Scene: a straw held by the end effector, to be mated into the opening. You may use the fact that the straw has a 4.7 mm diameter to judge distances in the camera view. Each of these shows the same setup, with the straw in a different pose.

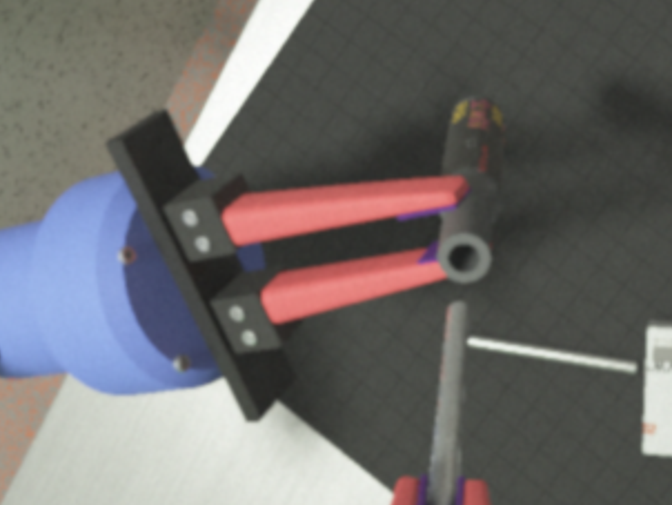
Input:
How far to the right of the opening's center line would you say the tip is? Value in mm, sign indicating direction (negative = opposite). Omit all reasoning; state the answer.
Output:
0
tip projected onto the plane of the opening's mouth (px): [464, 258]
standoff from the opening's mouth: 27 mm

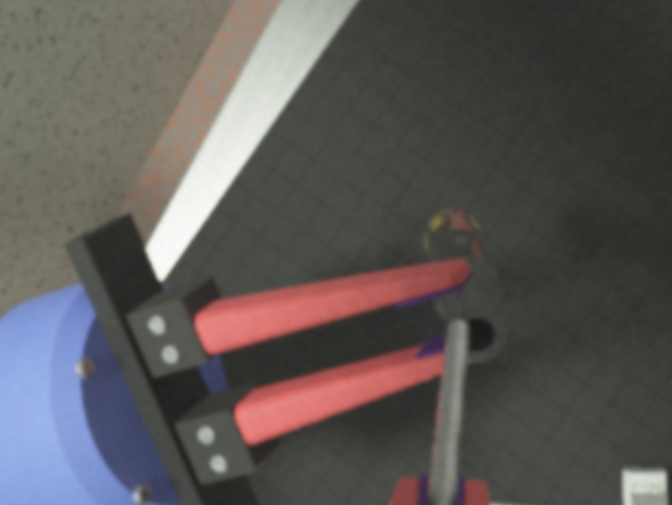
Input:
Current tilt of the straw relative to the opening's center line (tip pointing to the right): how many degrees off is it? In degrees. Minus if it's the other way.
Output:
8
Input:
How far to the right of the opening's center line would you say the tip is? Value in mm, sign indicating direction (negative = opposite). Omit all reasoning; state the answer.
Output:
-4
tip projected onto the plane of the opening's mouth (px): [457, 327]
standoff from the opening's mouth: 3 mm

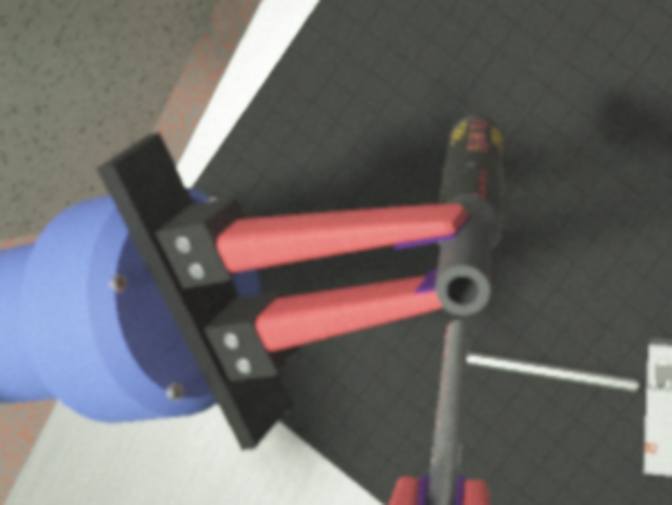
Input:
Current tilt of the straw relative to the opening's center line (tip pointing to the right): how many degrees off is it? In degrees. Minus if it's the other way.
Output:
0
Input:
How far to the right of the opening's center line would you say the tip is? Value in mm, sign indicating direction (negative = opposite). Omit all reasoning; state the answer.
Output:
0
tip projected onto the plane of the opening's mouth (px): [462, 290]
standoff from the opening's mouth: 19 mm

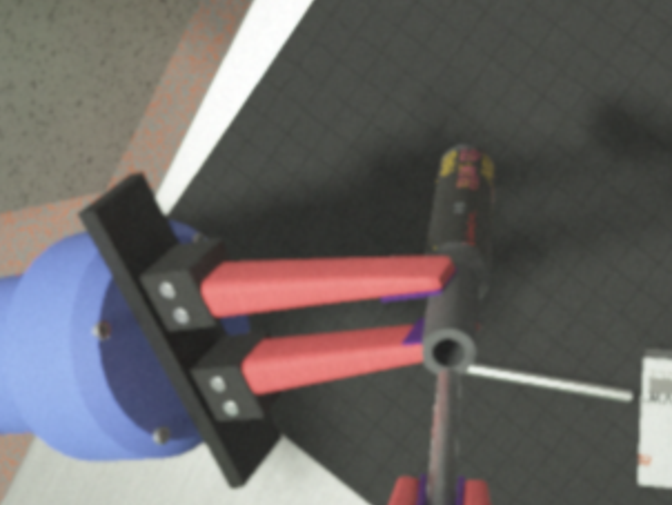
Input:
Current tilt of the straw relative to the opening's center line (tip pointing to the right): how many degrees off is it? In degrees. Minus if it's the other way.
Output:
-1
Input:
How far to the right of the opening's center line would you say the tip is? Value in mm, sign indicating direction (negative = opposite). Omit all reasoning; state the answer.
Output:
1
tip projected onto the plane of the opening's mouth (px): [452, 349]
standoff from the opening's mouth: 11 mm
